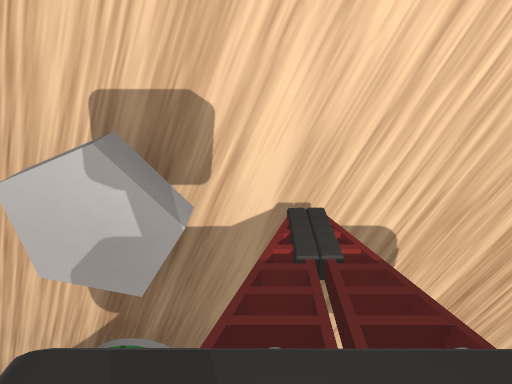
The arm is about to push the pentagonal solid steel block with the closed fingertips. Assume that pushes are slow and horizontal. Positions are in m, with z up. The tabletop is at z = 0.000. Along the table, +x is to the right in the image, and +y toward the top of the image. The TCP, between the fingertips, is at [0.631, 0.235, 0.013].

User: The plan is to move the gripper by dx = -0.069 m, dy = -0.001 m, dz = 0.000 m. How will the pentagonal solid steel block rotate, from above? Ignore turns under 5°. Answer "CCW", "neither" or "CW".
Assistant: neither

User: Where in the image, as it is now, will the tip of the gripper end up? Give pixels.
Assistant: [147, 218]

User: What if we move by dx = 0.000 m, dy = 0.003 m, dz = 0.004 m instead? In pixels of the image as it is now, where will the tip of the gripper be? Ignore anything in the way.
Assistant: [307, 216]

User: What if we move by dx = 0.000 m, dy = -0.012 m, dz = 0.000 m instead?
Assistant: [303, 241]

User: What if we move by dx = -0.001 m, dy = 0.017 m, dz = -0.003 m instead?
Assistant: [304, 180]
